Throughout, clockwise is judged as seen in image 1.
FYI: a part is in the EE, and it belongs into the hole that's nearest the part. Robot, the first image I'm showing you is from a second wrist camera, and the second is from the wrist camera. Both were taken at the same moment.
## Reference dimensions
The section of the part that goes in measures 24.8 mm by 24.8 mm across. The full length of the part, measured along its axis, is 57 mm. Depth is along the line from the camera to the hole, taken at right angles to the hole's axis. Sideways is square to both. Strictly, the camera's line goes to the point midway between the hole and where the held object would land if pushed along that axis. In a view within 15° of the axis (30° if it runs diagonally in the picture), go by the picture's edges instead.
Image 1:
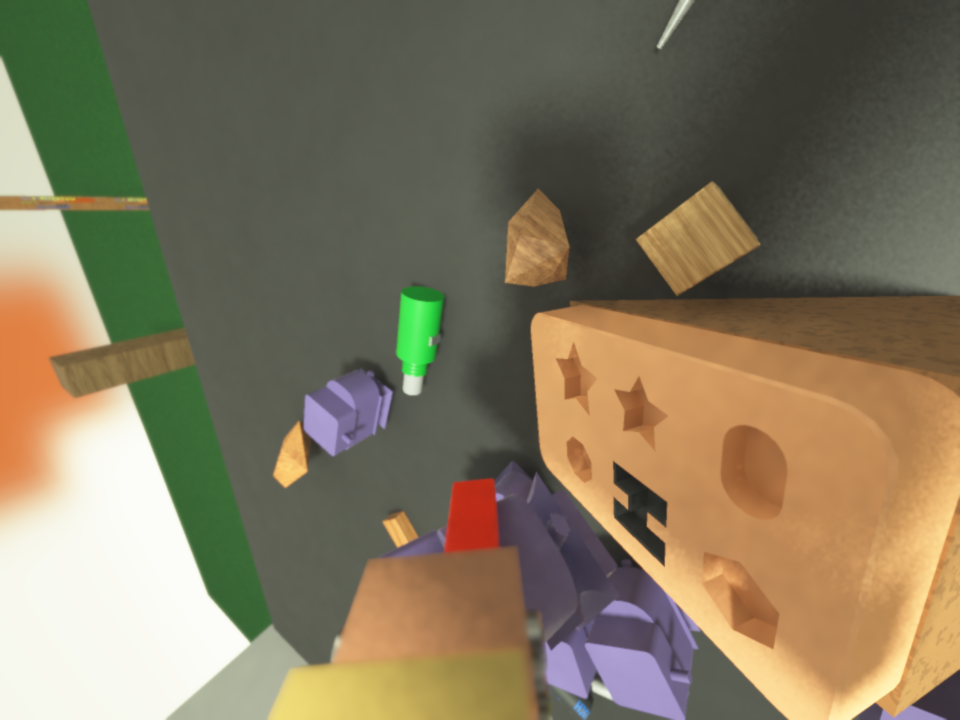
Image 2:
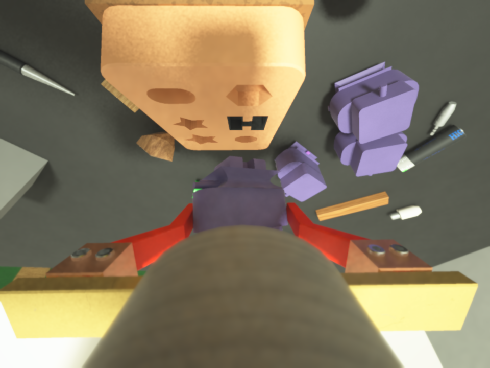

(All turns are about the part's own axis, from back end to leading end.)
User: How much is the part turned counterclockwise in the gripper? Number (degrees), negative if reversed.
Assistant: -28
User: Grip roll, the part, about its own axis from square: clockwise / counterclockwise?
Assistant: clockwise
